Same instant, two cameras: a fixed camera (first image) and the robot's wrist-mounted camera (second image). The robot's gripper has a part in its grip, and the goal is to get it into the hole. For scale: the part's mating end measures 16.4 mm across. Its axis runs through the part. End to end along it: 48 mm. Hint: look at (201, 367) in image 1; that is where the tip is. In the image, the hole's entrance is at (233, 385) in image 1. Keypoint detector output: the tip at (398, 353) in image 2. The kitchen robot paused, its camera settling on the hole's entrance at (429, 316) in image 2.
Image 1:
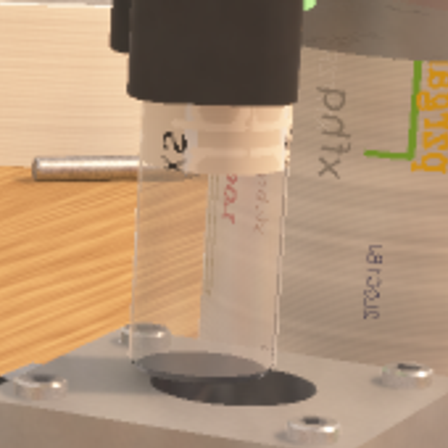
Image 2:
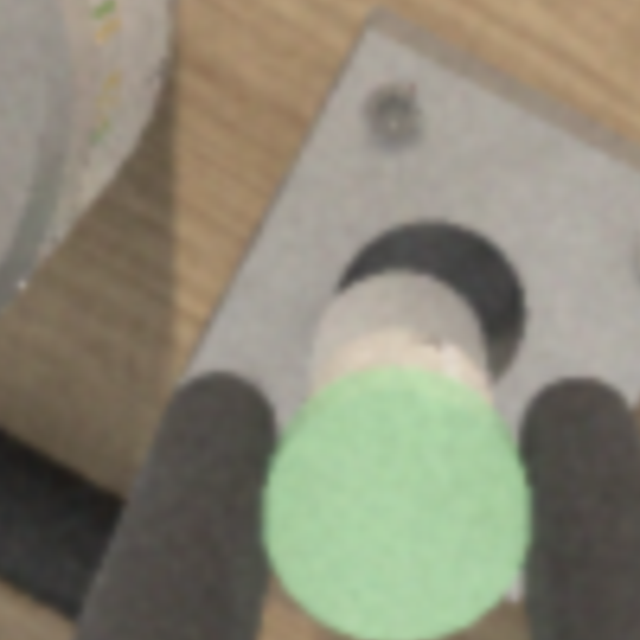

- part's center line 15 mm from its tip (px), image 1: (209, 235)
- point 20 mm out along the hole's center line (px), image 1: (244, 207)
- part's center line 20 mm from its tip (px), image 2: (397, 412)
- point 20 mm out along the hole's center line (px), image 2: (431, 371)
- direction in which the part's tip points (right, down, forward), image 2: [0.07, -0.30, 0.95]
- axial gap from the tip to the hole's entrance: 1.2 mm
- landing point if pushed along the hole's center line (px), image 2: (398, 350)
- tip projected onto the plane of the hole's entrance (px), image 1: (200, 377)

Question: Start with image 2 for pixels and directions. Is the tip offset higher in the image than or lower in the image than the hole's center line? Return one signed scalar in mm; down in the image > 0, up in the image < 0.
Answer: 3.4

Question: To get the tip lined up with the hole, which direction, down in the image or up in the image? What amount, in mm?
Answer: up, 3.4 mm

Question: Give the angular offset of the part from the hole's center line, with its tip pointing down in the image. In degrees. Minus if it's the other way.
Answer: 0
